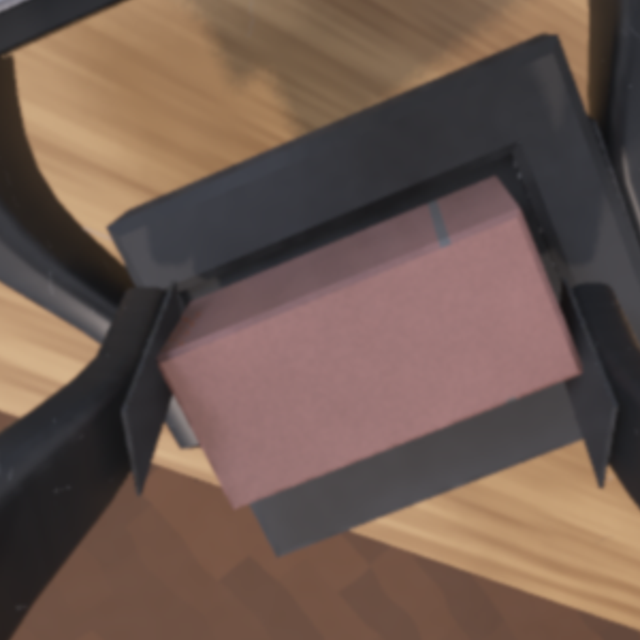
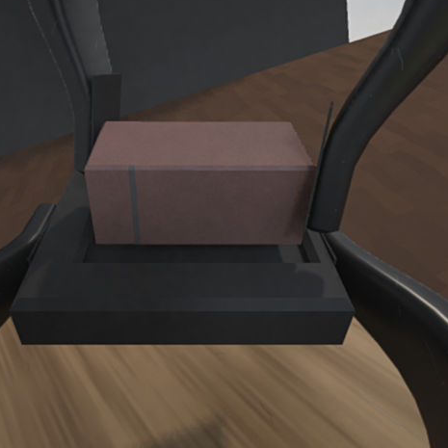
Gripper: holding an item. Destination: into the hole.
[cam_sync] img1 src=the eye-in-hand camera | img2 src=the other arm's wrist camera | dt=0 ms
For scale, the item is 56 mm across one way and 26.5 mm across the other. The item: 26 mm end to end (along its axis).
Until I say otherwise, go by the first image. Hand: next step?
It's lined up and straight, so guide it straight in.
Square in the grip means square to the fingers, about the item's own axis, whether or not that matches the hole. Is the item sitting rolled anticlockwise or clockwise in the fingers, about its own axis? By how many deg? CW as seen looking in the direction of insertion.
23° anticlockwise
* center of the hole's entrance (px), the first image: [380, 312]
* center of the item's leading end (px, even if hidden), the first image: [371, 306]
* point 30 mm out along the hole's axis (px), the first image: [381, 386]
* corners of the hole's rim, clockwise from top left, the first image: [175, 296], [513, 155], [581, 329], [257, 458]
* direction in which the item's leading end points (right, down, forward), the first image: [-0.01, -0.22, 0.97]
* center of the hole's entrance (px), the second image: [194, 218]
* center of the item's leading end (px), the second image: [196, 215]
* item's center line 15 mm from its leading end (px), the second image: [198, 174]
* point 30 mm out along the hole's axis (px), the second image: [196, 132]
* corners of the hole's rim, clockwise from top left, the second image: [103, 187], [283, 187], [311, 257], [81, 257]
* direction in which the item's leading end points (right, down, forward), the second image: [0.00, 0.85, 0.53]
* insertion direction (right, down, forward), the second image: [0.00, 0.85, 0.53]
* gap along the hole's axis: 3.1 mm
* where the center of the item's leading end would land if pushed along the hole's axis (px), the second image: [196, 223]
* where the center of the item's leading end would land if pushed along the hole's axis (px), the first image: [371, 300]
